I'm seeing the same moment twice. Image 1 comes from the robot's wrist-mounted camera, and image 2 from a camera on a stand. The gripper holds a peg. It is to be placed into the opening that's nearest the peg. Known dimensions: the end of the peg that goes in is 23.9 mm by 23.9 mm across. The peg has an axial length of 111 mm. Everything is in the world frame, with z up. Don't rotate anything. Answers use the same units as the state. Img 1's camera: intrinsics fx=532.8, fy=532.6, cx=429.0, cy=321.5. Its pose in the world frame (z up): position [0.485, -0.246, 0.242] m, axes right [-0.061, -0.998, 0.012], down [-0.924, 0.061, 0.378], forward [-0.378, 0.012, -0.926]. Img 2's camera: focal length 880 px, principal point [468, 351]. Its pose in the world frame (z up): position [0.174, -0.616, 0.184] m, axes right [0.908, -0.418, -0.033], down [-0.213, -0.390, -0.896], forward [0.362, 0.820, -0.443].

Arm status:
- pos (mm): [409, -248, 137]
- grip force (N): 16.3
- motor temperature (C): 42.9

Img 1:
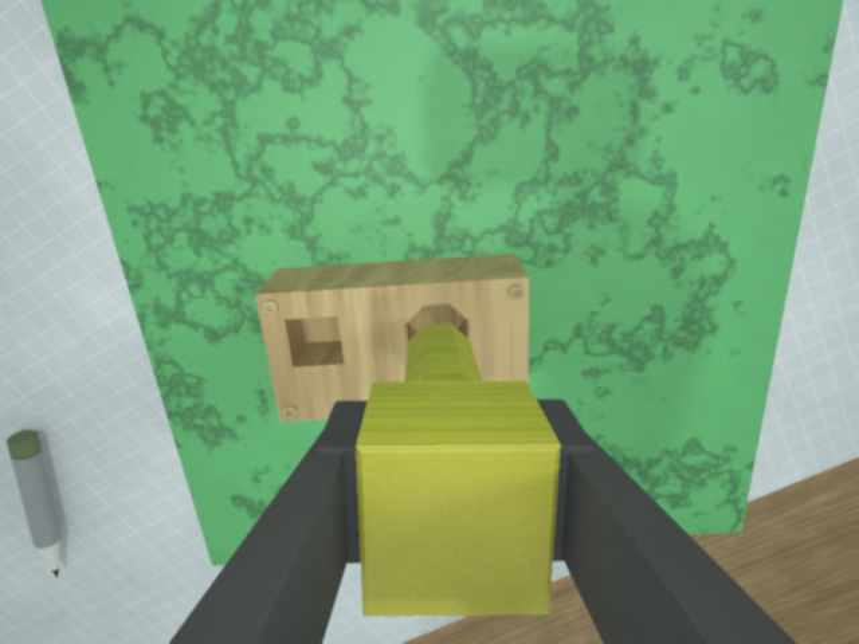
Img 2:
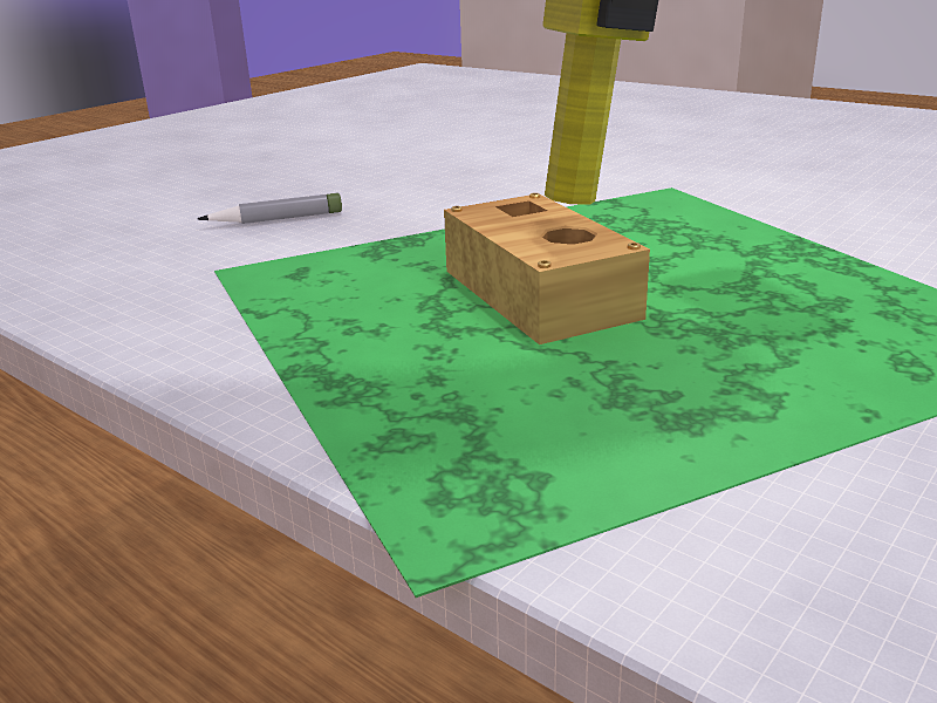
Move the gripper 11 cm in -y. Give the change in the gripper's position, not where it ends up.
[0, -110, 0]
